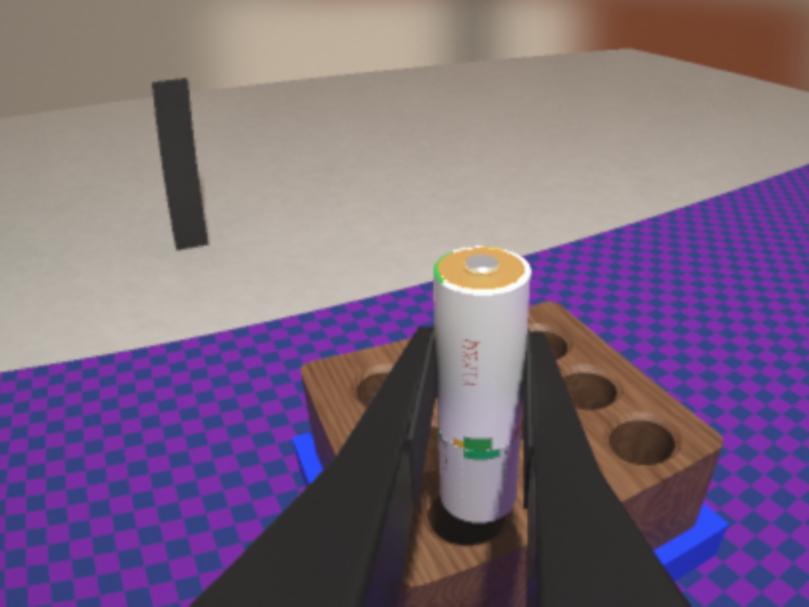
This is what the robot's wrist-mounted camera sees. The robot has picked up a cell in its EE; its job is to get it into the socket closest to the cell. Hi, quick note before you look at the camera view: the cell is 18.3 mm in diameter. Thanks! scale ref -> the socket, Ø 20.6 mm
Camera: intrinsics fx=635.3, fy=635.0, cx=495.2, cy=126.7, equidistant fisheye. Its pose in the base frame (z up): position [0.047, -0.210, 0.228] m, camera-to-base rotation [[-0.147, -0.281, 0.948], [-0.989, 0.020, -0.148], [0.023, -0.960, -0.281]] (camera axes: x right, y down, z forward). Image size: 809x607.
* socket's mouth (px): (466, 511)
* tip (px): (478, 495)
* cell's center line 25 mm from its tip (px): (479, 423)
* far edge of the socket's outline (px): (466, 483)
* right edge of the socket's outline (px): (505, 511)
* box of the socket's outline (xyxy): [427, 484, 505, 541]
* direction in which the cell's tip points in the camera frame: [-0.02, 0.96, 0.28]
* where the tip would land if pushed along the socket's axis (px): (478, 529)
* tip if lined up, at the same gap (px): (466, 476)
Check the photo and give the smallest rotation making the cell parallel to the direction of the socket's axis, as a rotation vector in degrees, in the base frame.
[0, 0, 0]
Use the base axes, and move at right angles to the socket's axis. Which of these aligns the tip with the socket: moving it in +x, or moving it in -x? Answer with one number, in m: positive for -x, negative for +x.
-0.0067
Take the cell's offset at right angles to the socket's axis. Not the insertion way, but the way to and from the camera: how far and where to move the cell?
6.4 mm farther from the camera
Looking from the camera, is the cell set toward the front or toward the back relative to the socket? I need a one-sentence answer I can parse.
It is set toward the front.
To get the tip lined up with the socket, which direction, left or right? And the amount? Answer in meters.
0.0031 m left
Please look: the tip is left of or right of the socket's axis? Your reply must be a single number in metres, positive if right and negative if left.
0.0031
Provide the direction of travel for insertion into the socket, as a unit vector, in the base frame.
[0.00, 0.00, -1.00]
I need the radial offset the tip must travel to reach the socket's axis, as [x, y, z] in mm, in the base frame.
[6.7, 2.3, 0.0]
